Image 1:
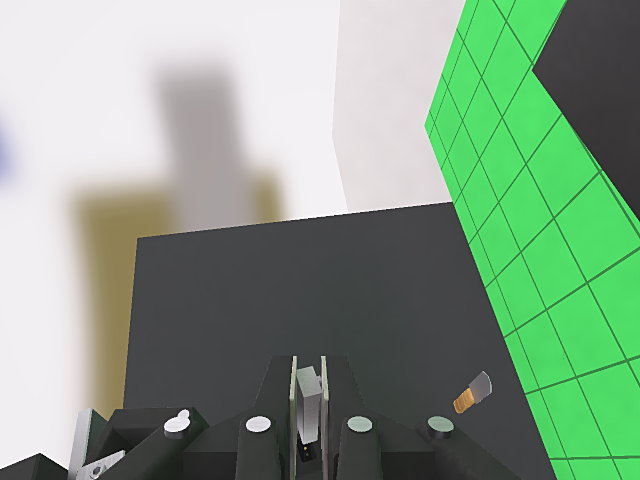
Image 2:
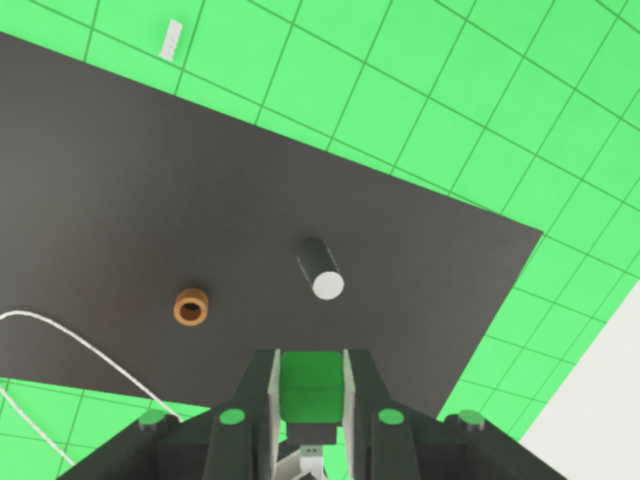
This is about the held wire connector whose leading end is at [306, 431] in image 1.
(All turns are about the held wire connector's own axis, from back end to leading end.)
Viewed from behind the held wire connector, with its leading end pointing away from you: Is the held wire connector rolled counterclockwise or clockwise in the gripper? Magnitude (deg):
17.4° counterclockwise

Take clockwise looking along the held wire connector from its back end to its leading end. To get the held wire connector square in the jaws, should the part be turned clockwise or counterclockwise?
clockwise

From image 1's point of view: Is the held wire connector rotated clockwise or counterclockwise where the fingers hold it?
counterclockwise

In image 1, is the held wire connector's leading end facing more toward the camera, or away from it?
away

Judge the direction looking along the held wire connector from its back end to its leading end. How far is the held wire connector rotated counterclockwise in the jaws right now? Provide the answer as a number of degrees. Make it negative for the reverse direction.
17.4
